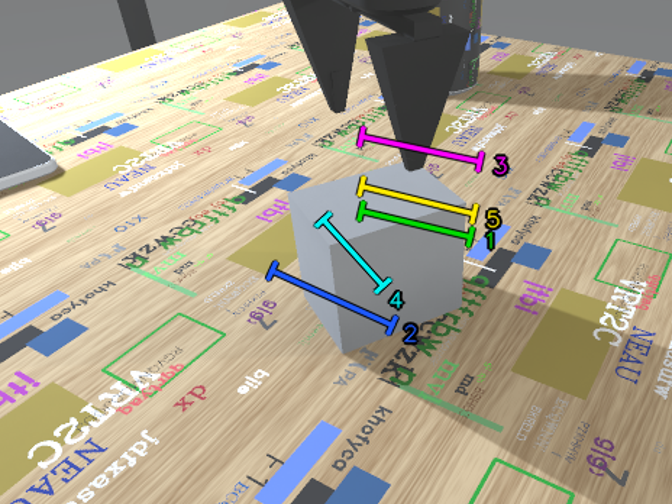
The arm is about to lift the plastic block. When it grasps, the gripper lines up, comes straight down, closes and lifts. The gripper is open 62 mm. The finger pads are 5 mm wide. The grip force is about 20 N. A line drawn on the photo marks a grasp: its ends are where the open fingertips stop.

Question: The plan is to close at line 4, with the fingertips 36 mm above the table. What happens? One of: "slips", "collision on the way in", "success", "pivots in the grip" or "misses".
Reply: success
